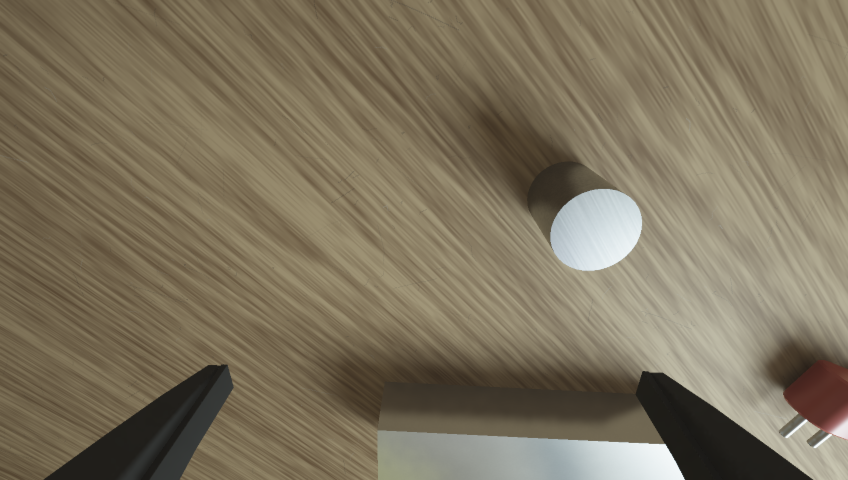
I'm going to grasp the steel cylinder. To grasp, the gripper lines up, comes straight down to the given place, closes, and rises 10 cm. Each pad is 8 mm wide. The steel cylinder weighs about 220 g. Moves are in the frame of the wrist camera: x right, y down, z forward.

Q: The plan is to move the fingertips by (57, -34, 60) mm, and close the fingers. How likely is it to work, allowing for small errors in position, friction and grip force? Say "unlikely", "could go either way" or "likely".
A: could go either way

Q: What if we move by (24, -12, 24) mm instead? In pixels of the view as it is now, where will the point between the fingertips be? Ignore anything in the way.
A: (506, 313)
